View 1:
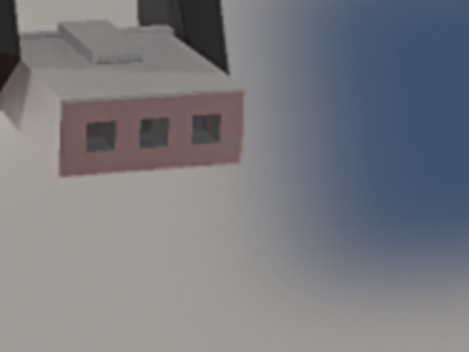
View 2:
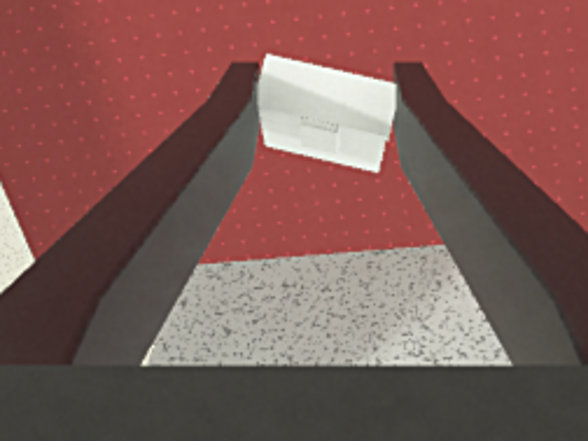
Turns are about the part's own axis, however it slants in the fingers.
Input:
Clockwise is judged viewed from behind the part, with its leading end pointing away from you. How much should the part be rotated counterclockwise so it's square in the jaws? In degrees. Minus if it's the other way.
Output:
14
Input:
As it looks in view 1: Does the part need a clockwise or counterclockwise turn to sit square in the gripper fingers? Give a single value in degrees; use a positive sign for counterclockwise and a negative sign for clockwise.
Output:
-14
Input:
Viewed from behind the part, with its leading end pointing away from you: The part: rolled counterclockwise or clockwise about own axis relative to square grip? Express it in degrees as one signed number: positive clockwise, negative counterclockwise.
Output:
14
